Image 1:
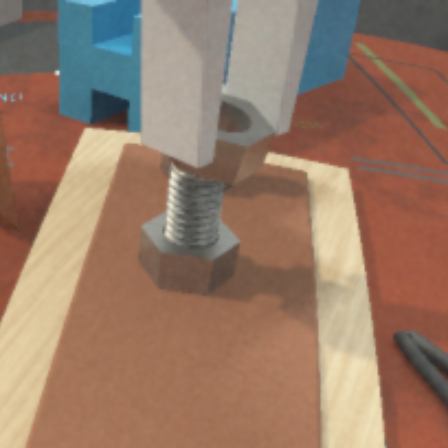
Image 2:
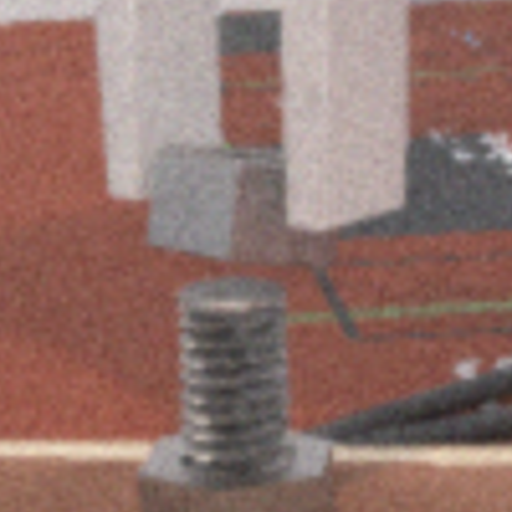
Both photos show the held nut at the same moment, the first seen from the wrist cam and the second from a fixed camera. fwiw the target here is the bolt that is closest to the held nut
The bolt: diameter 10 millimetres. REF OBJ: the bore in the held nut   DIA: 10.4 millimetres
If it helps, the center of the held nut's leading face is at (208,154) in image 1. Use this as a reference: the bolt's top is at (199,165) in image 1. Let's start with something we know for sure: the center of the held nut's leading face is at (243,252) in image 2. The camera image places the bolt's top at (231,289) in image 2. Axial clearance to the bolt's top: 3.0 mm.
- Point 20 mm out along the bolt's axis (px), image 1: (211,62)
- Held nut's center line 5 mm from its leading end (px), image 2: (249,195)
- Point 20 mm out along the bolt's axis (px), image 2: (223,64)
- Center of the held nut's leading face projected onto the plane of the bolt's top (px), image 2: (244,285)
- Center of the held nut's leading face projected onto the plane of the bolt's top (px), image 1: (206,168)

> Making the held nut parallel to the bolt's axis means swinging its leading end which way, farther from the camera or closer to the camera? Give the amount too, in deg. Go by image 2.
Farther, 6.6°

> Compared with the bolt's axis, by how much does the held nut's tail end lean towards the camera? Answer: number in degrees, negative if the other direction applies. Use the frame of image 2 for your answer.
-6.6

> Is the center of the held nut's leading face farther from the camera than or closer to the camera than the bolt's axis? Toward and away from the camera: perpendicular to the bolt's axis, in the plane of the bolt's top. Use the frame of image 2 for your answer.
Farther

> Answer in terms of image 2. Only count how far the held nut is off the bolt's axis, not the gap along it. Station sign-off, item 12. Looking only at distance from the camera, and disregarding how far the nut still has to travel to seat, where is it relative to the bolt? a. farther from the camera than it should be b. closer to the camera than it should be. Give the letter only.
a

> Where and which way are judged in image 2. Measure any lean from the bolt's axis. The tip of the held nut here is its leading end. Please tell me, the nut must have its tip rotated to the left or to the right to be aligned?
To the right.

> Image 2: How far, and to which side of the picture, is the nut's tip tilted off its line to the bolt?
8.2° to the left

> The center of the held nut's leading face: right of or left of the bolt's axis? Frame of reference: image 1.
Right

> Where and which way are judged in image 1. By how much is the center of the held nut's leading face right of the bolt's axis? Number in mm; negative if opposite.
1
